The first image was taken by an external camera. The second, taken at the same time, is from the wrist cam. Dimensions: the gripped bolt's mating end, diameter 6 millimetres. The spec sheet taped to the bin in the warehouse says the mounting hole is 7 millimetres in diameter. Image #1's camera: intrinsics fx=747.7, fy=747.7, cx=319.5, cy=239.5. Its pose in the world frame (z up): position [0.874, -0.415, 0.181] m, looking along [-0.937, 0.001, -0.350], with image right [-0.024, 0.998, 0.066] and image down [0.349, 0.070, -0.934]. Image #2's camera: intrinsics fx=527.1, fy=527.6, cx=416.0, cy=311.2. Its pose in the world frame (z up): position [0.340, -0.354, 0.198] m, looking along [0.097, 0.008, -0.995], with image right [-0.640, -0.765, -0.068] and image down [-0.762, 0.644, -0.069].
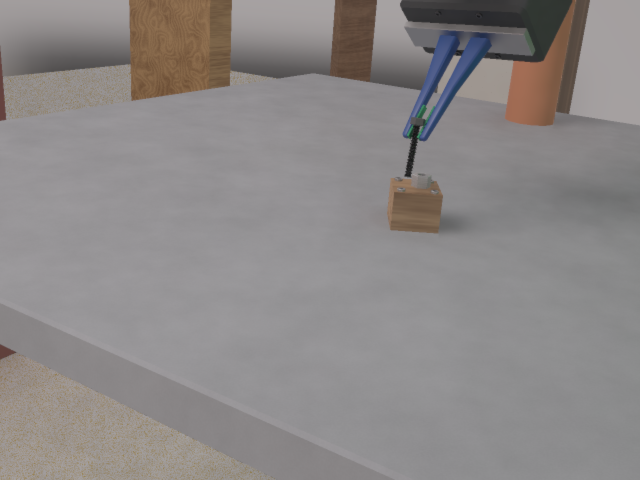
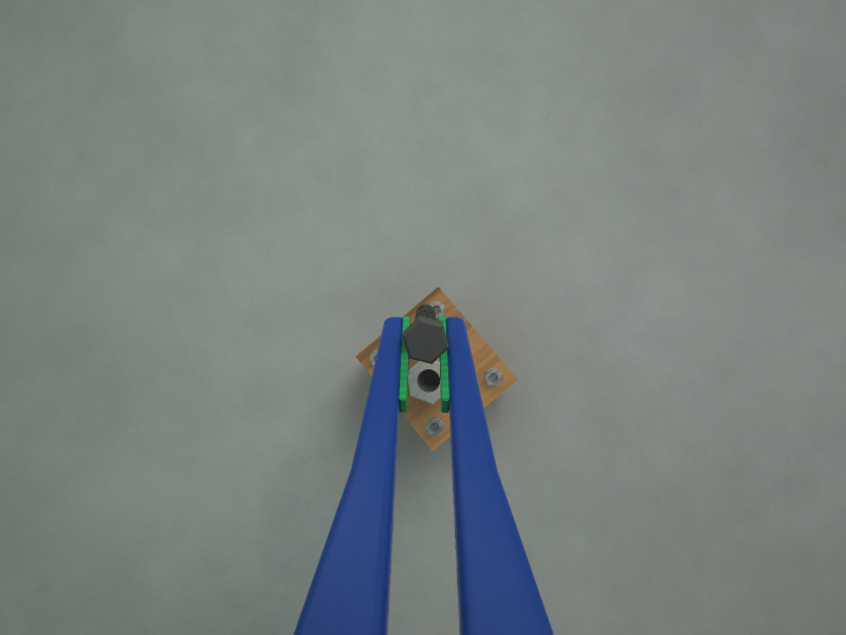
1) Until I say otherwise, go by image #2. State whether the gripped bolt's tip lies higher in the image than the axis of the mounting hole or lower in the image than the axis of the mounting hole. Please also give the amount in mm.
20.2 mm higher
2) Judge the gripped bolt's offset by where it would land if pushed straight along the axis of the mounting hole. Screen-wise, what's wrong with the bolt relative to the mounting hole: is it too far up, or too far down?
It's too far up on the screen.
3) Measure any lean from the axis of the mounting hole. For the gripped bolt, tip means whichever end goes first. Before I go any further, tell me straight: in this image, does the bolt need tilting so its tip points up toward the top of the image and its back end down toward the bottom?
No
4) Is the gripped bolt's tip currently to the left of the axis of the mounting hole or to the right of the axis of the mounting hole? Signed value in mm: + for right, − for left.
-0.9
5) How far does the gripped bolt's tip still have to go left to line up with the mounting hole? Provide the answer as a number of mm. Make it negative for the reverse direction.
-0.9
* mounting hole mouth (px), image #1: (422, 174)
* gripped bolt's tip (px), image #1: (407, 177)
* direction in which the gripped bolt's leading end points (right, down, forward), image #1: [-0.17, 0.97, 0.16]
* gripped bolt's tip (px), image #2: (425, 313)
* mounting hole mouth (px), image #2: (428, 380)
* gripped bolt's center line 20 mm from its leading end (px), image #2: (425, 324)
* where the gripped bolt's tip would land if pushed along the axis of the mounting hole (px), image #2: (425, 314)
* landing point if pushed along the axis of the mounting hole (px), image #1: (407, 179)
